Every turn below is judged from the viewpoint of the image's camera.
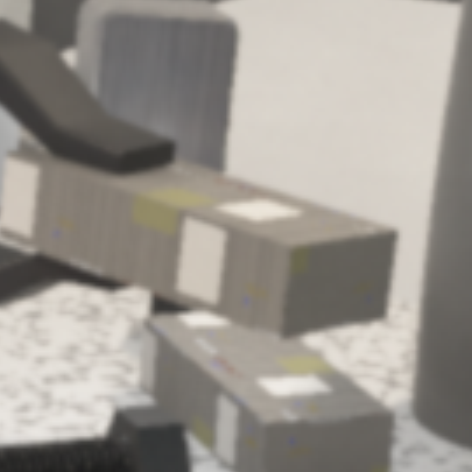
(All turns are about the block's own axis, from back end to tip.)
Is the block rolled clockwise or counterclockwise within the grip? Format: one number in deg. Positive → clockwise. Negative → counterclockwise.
3
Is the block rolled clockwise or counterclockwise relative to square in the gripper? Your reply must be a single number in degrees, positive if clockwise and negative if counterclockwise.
3
